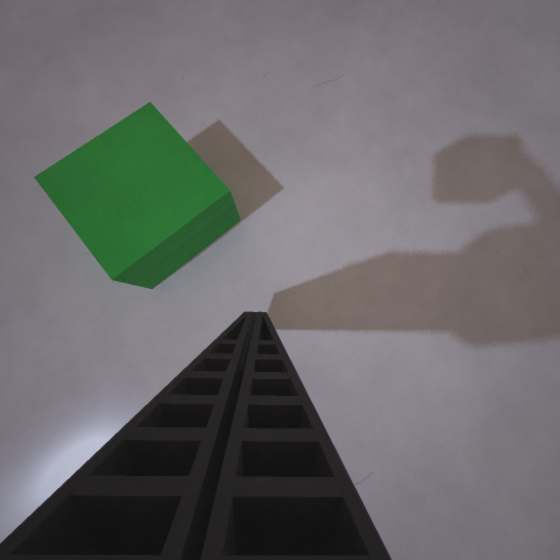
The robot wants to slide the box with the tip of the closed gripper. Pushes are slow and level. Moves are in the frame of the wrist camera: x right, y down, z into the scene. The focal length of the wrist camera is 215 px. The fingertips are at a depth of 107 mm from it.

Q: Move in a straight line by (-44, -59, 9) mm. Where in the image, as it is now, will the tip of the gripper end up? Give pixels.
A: (176, 213)

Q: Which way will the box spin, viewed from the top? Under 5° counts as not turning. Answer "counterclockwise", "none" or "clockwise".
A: counterclockwise
